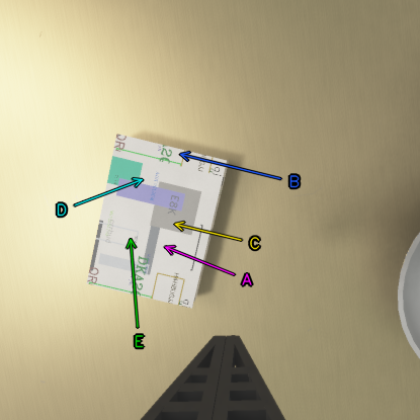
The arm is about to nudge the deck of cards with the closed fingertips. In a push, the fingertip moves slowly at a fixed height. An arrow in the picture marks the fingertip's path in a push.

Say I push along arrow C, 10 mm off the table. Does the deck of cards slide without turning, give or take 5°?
Yes
